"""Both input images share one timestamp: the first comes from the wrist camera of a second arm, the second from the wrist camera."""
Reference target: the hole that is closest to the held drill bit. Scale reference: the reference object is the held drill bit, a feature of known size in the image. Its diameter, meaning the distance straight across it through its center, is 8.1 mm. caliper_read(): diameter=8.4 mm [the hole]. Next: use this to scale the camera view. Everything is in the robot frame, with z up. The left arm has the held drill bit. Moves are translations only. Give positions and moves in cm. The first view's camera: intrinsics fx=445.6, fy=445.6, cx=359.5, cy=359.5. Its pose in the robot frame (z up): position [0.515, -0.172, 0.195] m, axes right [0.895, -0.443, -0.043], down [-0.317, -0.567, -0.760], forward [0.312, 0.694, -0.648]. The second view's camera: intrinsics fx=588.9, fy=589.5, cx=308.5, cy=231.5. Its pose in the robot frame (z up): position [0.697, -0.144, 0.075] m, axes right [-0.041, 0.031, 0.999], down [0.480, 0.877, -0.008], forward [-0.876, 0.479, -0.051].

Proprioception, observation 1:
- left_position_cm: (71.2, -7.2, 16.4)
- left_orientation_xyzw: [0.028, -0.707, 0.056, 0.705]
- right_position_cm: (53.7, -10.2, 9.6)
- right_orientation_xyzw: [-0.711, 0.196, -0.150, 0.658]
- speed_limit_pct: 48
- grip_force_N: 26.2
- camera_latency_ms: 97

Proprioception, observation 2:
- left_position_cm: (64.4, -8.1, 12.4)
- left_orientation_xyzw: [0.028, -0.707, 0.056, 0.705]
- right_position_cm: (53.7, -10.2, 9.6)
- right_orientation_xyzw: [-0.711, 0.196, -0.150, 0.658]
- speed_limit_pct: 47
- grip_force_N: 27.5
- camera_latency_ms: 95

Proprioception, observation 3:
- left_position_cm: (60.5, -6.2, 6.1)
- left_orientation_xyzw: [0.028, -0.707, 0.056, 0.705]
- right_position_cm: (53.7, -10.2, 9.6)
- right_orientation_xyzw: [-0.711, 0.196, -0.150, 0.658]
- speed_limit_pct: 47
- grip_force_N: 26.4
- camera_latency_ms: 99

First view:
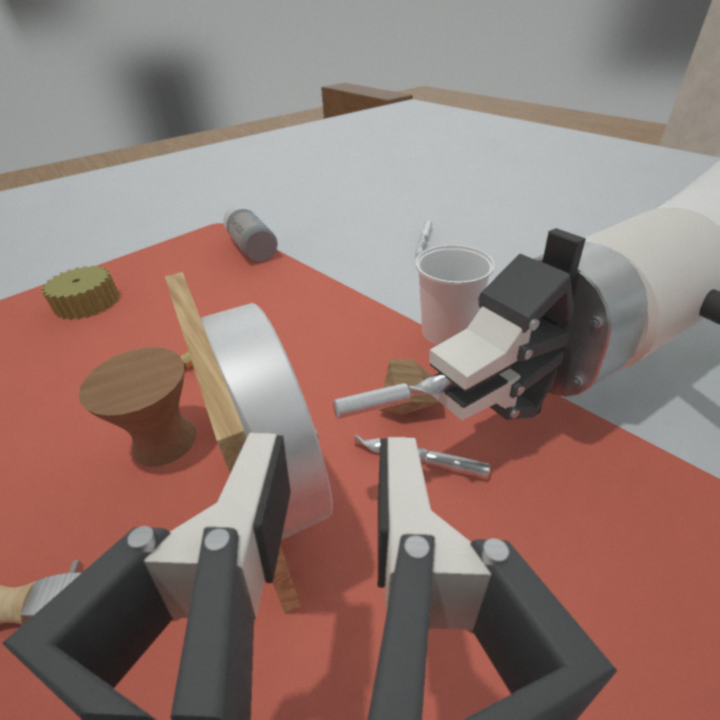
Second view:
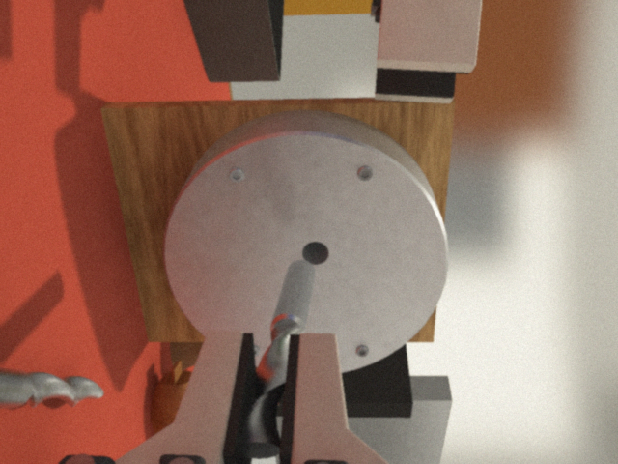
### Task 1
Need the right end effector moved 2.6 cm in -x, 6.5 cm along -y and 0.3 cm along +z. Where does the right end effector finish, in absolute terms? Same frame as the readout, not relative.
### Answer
(51.1, -16.7, 9.9)
